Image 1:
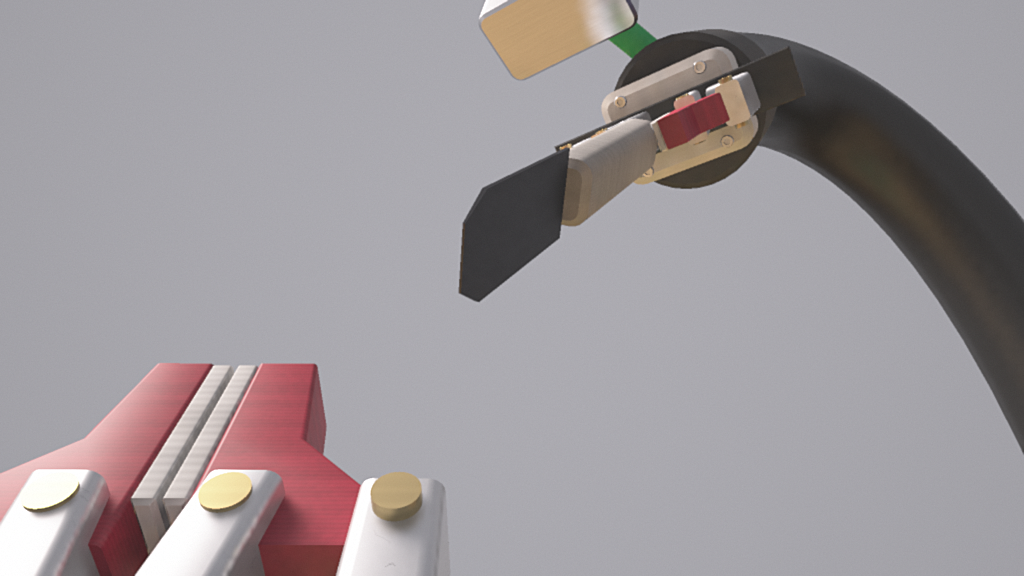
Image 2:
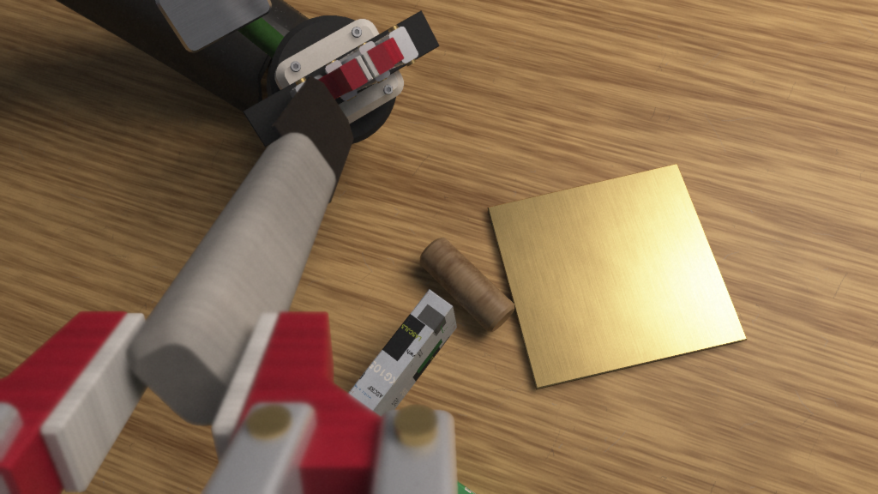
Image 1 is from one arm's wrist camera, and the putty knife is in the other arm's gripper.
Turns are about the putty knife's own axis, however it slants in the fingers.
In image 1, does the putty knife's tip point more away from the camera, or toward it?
Toward
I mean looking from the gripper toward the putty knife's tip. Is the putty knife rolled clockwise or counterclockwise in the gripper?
Counterclockwise
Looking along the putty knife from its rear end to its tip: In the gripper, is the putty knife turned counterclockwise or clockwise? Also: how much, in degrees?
Counterclockwise, 30.4 deg
